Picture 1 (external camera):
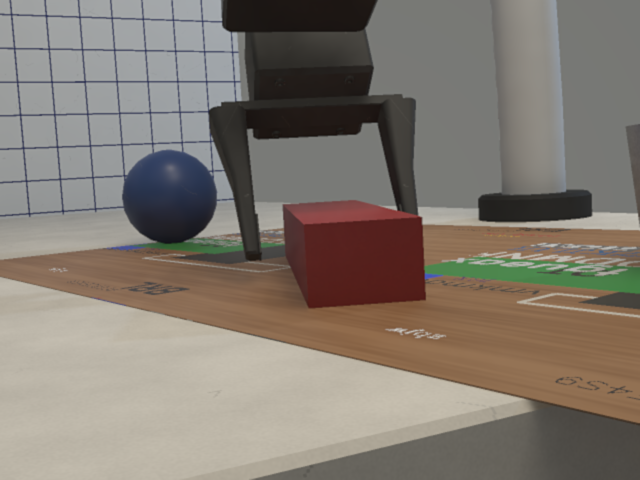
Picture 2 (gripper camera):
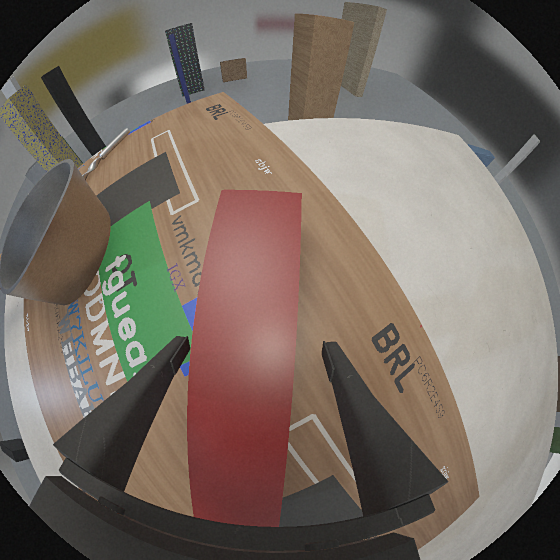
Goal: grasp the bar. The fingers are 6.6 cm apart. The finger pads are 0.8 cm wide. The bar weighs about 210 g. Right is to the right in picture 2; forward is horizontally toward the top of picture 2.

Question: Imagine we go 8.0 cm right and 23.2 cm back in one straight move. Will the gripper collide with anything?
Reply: Yes.
